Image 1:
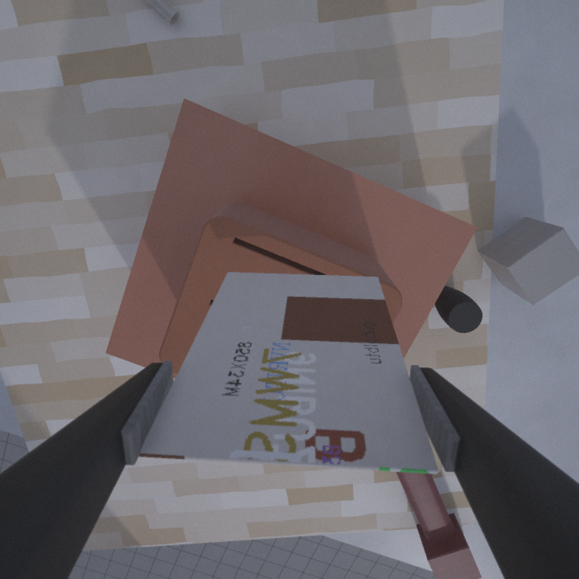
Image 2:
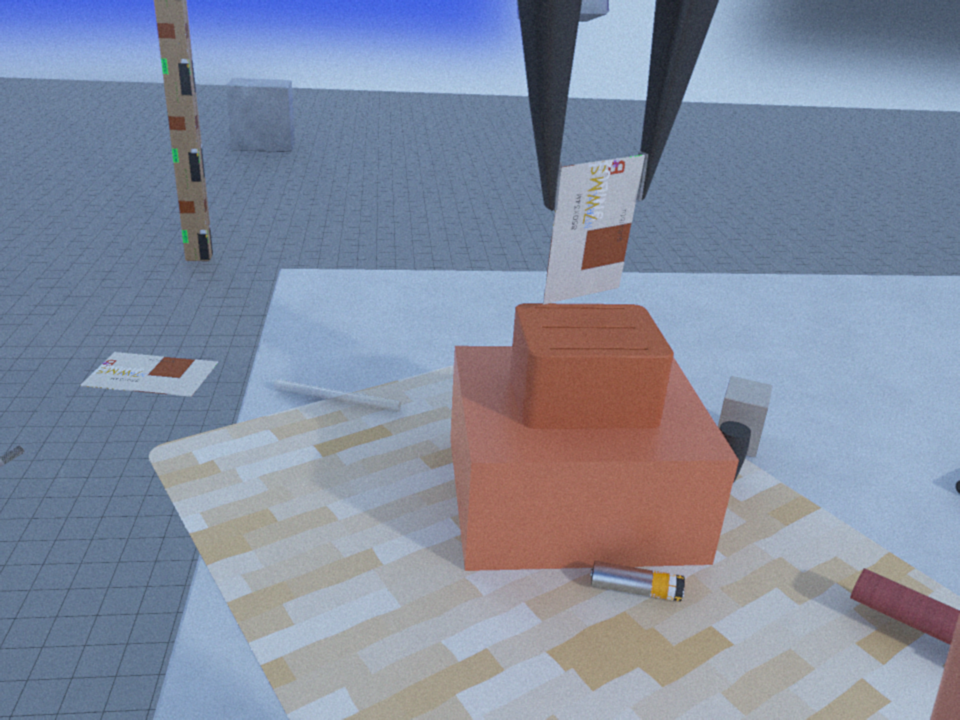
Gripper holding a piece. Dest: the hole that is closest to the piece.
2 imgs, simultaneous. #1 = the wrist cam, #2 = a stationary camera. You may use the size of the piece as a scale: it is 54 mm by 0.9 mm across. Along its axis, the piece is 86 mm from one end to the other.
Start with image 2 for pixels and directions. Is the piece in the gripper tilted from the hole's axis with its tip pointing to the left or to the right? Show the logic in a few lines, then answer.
Tip at (581, 295)
50 mm back along its center line: (594, 220)
If it were straight, that would be at (591, 216)
The difference has a component of 3.1 px to the right
At about 1.76 px/mm, that's 3.1 / 1.76 = 1.8 mm
Its rear end leans asin(1.8 / 50) = 2° that way, so its tip points to the left
Answer: Left
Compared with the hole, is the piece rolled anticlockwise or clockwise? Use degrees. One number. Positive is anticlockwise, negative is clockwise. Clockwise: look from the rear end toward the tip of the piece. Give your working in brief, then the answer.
Across its tip, its midline runs from (545, 303) to (616, 288)
Matched to the hole, that would run from (539, 295) to (623, 296)
So it's rolled about 22° anticlockwise
Answer: 22
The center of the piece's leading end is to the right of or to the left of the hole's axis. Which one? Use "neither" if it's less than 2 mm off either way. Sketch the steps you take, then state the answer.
Tip at (581, 295), hole at (579, 307)
Gap along the axis ≈ 8.2 mm
Pushed straight in, it lands at (580, 308)
Its miss has a component of 0.5 px to the right
Scale that way ≈ 1.66 px/mm
Offset = 0.5 / 1.66 = 0.3 mm
Answer: neither
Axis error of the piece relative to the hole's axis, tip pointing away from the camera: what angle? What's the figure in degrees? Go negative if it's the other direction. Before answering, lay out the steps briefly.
Tip at (581, 295)
50 mm back along its center line: (594, 220)
If it were straight, that would be at (591, 216)
The difference has a component of 3.6 px nearer to the camera
At about 0.55 px/mm, that's 3.6 / 0.55 = 6.5 mm
Its rear end leans asin(6.5 / 50) = 7° that way, so its tip points further from the camera
Answer: 7
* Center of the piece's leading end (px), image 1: (302, 275)
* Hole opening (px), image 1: (301, 267)
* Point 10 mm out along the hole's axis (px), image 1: (302, 275)
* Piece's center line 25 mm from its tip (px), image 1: (299, 307)
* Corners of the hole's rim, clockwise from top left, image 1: (235, 237), (368, 292), (366, 296), (233, 242)
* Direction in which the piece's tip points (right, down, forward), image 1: [0.07, -0.43, 0.90]
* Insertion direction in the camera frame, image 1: [0.02, -0.32, 0.95]
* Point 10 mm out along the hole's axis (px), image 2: (581, 292)
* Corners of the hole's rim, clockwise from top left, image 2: (535, 306), (623, 307), (624, 308), (535, 308)
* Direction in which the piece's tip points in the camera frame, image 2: [-0.07, 0.81, 0.59]
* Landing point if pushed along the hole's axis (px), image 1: (301, 269)
